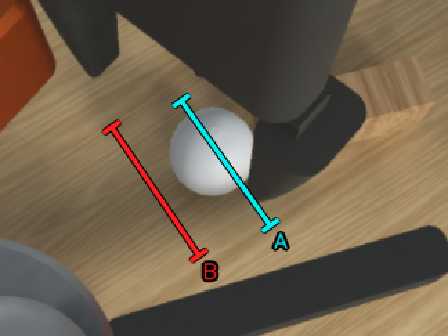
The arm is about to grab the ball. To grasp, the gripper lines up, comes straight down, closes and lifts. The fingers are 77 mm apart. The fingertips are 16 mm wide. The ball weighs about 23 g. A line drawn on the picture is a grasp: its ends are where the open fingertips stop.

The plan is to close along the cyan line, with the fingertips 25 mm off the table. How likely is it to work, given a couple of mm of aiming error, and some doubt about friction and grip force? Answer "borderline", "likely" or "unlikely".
likely
